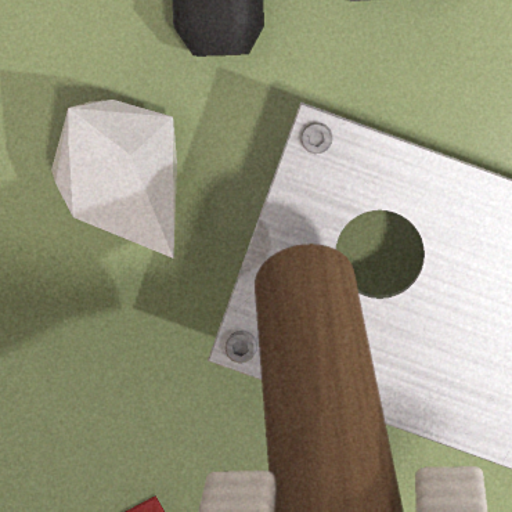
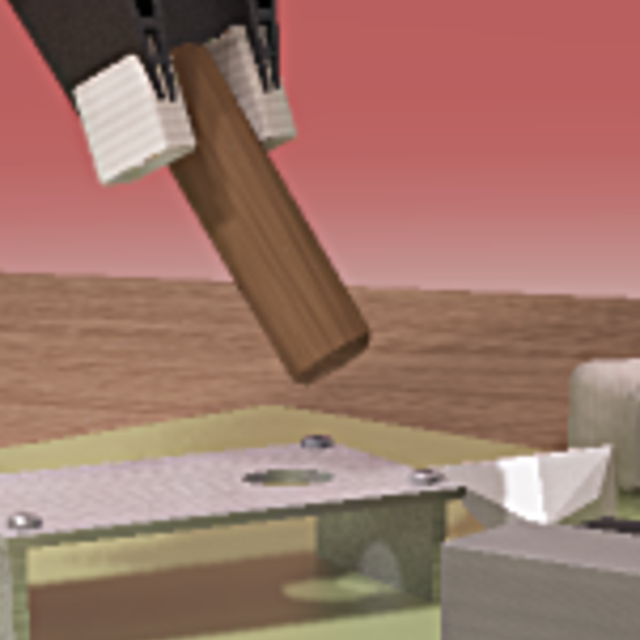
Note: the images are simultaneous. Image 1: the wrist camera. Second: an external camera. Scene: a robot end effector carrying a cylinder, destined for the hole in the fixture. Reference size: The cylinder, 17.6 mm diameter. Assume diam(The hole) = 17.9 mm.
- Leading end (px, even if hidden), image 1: (303, 273)
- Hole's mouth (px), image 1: (379, 254)
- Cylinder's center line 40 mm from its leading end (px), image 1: (331, 468)
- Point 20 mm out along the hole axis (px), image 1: (378, 275)
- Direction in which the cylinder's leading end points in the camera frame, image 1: [-0.18, -0.57, 0.80]
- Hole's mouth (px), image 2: (289, 477)
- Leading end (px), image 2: (337, 365)
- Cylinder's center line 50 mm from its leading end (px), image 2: (203, 136)
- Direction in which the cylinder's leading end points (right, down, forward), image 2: [0.51, 0.86, 0.04]
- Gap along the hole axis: 19.3 mm
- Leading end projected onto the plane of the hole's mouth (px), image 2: (337, 467)
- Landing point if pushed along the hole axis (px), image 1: (313, 253)
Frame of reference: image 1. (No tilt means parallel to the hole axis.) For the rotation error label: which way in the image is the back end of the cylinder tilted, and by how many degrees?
Right, 10°
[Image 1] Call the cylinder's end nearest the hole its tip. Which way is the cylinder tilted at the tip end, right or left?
Left
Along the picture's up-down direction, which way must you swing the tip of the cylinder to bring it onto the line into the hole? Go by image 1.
Downward
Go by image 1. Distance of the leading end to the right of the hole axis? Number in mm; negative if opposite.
-13.2
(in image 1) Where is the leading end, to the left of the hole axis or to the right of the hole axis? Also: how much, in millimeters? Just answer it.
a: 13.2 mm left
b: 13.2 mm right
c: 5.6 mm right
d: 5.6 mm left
a
